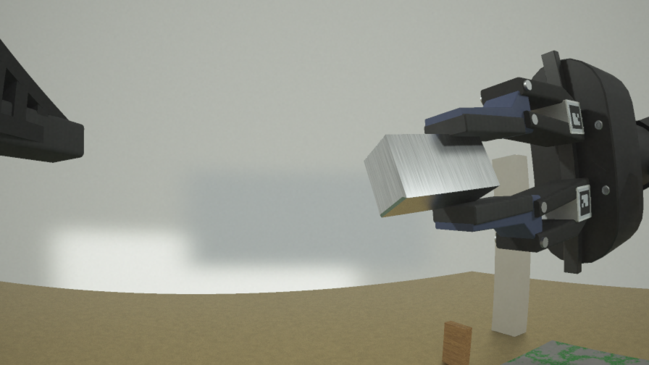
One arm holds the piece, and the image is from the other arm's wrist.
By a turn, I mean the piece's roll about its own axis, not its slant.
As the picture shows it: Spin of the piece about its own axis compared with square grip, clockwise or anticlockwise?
Anticlockwise

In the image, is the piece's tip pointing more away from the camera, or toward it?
Toward
